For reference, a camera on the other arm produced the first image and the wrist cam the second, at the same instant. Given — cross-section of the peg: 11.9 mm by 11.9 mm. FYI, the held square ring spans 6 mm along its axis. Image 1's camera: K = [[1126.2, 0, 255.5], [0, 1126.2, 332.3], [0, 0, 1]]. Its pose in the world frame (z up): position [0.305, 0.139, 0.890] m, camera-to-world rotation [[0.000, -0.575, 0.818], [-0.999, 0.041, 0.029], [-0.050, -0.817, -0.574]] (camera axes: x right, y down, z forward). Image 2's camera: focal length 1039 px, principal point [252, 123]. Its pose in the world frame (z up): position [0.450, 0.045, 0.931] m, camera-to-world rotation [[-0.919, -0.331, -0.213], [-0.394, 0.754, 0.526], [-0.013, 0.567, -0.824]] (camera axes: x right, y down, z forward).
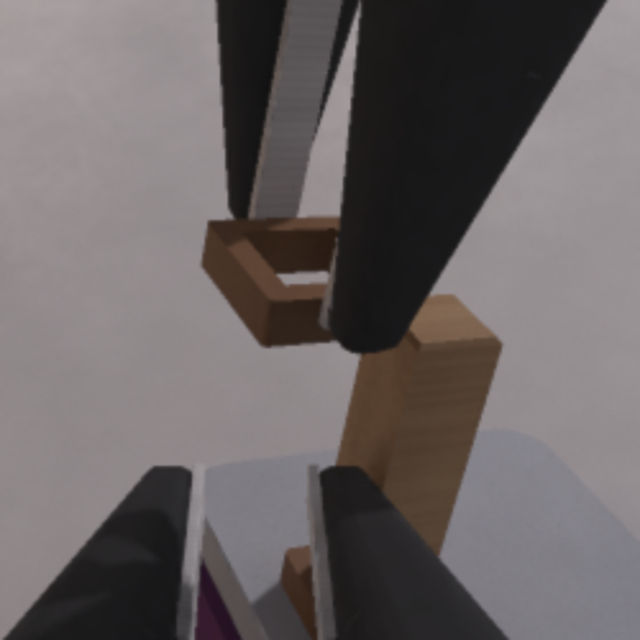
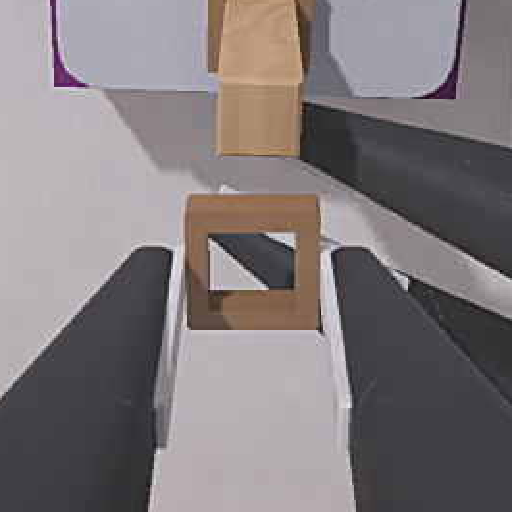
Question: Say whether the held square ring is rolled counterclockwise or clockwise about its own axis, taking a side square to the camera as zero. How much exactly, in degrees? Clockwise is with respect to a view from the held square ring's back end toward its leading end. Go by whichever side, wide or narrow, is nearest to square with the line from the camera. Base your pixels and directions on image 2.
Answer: 0.0 deg
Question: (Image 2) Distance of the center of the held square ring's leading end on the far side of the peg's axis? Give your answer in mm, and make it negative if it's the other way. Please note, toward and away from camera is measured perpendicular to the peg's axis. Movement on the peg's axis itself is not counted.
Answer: 18.9
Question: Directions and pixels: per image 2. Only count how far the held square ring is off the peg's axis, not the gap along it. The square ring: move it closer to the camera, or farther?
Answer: Closer
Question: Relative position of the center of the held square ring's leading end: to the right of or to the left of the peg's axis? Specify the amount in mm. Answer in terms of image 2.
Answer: Left, 0.8 mm
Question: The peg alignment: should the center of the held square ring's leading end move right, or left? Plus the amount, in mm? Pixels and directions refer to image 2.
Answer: Right, 0.8 mm
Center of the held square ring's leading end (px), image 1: [302, 300]
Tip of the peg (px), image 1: [438, 317]
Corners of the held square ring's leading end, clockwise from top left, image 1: [198, 265], [336, 258], [411, 337], [261, 349]
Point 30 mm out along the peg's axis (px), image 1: [500, 80]
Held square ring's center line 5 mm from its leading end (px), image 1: [310, 261]
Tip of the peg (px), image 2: [259, 120]
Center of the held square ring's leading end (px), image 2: [252, 252]
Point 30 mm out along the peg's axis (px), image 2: [258, 221]
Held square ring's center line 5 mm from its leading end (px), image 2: [252, 269]
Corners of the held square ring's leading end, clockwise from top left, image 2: [186, 193], [318, 193], [315, 308], [188, 308]
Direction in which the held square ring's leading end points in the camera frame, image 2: [0.00, -0.36, 0.93]
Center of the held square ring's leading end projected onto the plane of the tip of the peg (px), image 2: [252, 239]
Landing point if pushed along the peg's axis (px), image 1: [297, 327]
